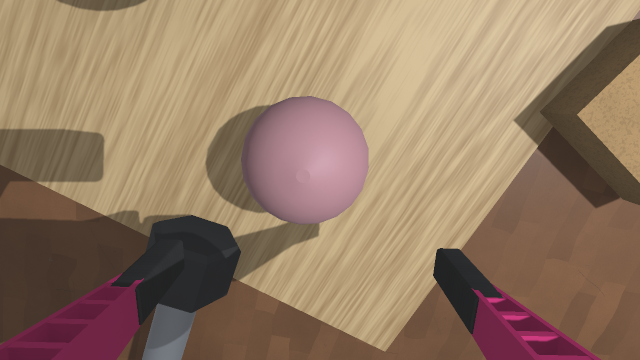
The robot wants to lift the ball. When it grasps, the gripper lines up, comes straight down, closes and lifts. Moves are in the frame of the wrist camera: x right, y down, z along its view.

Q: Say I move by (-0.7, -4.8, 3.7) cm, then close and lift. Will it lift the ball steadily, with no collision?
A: Yes.

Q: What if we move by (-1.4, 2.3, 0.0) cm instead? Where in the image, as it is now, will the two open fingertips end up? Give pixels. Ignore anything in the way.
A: (148, 312) and (398, 319)

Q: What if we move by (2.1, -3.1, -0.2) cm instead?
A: (237, 175) and (489, 184)
